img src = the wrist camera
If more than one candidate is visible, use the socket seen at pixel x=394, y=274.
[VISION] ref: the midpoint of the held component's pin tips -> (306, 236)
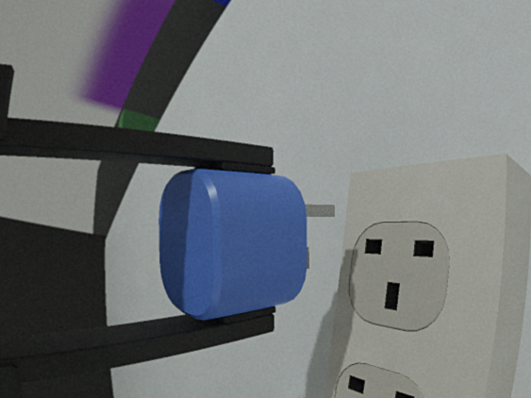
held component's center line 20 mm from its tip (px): (263, 239)
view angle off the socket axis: 37°
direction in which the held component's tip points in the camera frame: [0.68, 0.00, 0.73]
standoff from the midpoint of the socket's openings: 19 mm
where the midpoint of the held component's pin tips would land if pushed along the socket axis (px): (341, 243)
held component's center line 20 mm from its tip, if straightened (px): (260, 228)
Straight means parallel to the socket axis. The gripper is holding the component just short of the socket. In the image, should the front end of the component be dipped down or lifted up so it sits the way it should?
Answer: down
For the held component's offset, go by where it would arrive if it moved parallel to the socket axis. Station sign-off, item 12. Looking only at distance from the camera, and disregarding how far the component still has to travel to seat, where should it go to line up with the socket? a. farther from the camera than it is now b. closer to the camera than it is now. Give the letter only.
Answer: b
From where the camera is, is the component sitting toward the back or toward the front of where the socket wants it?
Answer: back
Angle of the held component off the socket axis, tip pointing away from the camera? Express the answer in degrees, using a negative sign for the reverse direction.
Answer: 6
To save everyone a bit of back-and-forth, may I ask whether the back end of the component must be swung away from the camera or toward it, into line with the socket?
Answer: Away
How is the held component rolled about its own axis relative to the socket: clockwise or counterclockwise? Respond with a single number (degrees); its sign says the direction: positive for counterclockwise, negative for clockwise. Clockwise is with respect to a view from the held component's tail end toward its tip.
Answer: -1
